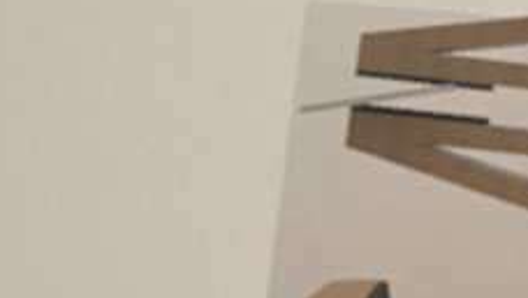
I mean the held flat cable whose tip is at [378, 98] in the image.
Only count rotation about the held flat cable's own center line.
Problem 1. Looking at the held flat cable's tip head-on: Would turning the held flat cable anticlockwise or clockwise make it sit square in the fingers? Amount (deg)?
clockwise, 16 degrees
